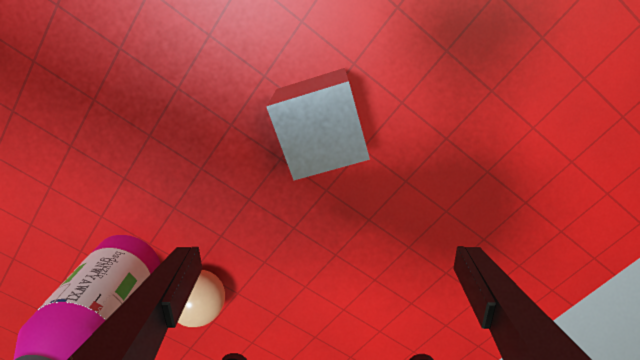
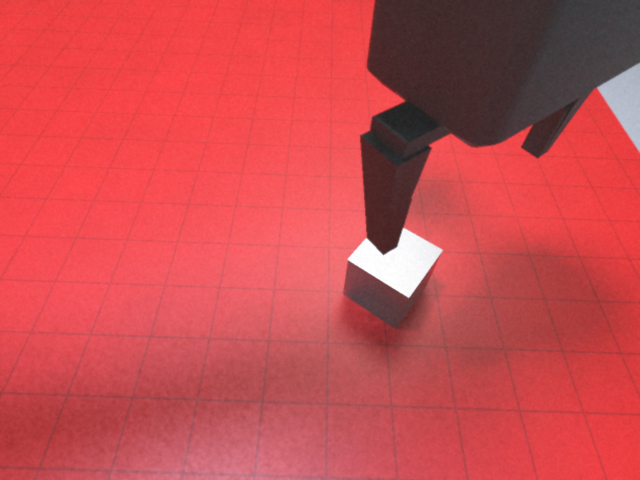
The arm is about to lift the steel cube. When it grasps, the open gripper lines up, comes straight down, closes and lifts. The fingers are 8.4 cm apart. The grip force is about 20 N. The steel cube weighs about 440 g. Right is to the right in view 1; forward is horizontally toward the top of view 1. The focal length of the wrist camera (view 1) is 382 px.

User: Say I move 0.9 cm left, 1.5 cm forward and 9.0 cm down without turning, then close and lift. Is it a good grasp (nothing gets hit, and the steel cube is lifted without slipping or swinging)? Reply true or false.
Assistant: true

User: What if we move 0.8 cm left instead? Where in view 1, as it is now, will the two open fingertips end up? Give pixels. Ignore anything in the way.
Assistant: (177, 257) and (429, 256)

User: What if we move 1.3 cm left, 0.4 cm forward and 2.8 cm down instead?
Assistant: (187, 205) and (400, 205)
